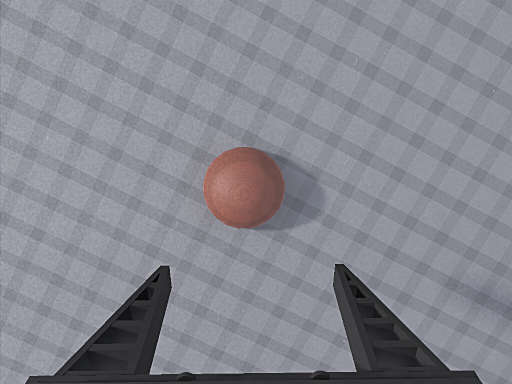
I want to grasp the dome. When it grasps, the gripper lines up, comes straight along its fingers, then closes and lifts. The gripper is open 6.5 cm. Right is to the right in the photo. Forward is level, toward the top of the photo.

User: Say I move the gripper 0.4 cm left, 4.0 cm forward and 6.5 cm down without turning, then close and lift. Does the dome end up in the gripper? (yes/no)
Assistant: no

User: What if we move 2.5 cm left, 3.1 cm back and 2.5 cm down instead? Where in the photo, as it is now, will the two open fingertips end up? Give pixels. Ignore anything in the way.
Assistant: [129, 319] and [268, 317]

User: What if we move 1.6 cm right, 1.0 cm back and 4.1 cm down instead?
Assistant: [220, 264] and [349, 263]

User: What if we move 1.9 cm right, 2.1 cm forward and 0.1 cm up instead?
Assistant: [216, 227] and [384, 225]

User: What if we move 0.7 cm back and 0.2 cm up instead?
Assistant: [170, 295] and [334, 293]

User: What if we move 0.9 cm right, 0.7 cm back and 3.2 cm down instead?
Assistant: [202, 265] and [338, 264]

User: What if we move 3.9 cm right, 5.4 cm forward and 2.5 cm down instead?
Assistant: [268, 136] and [416, 135]

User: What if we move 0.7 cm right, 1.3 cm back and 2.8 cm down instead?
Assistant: [198, 279] and [336, 278]

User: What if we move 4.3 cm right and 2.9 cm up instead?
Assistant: [285, 309] and [482, 307]
